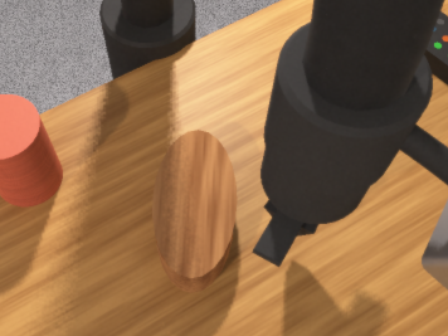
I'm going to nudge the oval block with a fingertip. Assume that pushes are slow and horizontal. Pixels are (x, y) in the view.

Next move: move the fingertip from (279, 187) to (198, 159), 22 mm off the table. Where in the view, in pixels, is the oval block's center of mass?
(194, 209)

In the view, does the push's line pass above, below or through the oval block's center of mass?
Above it

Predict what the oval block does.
It slides, and turns counterclockwise by about 30° (seen from above).
